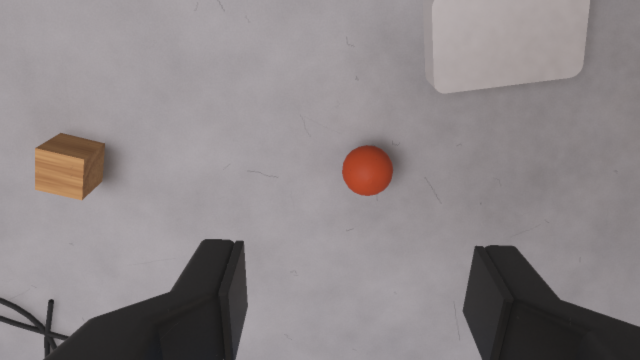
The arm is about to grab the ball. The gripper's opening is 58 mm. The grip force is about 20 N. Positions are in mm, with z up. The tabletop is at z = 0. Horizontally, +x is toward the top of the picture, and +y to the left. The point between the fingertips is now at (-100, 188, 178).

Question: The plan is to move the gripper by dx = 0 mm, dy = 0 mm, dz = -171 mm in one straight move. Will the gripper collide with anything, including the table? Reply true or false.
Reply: false

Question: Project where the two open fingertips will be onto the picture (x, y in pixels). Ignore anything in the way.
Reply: (291, 103) and (386, 105)
